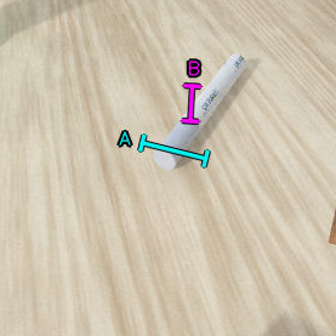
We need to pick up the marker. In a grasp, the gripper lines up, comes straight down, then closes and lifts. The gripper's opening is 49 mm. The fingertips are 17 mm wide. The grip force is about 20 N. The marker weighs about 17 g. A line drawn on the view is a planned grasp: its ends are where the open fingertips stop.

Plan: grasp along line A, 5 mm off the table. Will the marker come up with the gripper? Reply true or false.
true
